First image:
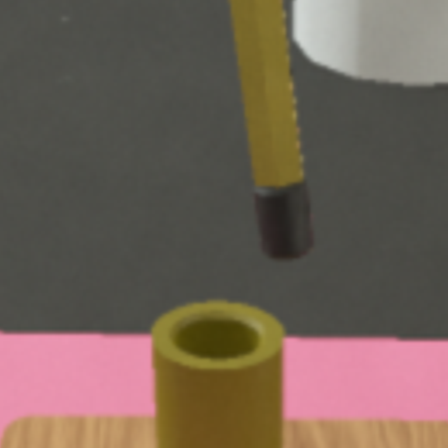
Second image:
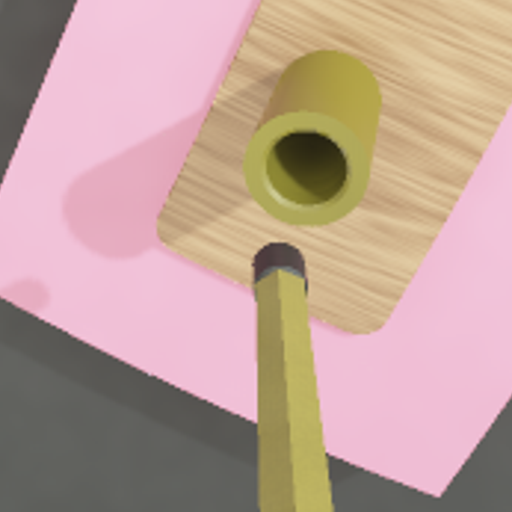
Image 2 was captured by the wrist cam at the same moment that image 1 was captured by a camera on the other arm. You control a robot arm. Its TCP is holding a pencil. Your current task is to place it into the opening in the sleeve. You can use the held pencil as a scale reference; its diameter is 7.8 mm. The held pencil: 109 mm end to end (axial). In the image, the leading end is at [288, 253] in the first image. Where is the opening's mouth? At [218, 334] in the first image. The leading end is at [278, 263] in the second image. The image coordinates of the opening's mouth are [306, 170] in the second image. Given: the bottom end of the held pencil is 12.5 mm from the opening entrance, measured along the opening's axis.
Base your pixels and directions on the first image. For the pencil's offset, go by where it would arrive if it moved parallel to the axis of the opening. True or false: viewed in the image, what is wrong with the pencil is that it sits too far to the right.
True

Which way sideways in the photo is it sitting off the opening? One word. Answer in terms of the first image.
right

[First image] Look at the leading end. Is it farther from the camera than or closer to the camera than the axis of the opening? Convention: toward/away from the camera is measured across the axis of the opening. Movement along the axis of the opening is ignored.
Farther

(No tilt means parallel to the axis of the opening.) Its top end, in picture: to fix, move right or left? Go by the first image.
right

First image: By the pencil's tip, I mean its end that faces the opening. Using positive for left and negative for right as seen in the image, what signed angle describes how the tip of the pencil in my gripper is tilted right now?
-8°

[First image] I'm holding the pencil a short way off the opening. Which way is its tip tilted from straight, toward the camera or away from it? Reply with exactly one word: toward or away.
toward

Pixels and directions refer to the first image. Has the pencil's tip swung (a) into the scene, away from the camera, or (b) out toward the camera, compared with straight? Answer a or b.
b
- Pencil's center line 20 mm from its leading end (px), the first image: [270, 113]
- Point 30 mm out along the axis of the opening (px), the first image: [214, 140]
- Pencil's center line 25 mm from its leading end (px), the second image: [284, 339]
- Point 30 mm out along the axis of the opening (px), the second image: [278, 256]
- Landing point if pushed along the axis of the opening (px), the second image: [289, 227]
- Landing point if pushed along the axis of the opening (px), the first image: [287, 329]

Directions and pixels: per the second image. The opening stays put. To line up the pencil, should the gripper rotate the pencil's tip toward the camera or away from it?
Rotate the tip 7° toward the camera.

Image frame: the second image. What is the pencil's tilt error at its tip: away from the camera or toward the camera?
The tip is off by 7° away from the camera.
